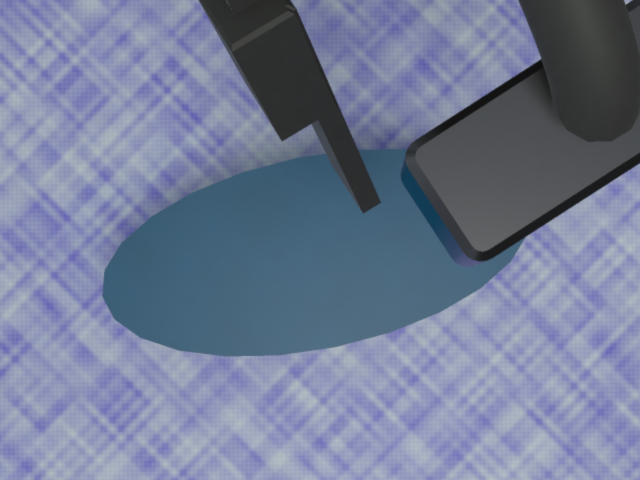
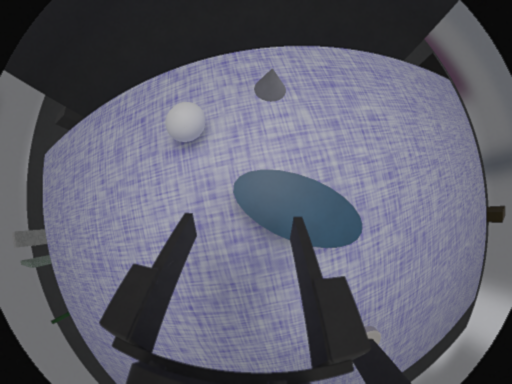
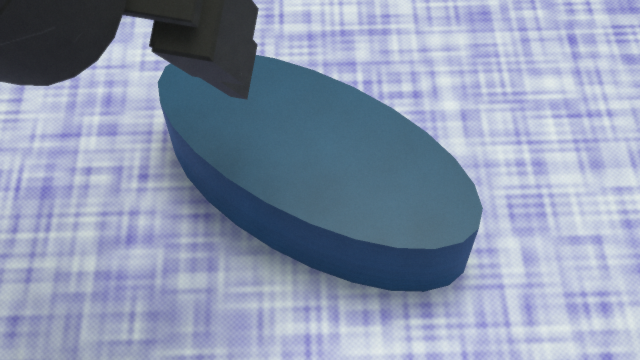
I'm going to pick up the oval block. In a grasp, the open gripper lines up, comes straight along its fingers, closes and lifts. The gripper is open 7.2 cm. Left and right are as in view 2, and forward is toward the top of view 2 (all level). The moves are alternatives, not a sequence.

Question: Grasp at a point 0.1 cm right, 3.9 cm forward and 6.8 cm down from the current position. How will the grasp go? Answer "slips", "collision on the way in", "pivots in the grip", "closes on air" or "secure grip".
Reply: collision on the way in

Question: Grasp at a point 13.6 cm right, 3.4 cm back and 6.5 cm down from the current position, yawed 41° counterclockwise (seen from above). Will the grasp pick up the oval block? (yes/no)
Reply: no

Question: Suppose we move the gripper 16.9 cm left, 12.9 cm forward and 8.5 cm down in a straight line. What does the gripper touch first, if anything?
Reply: The ball
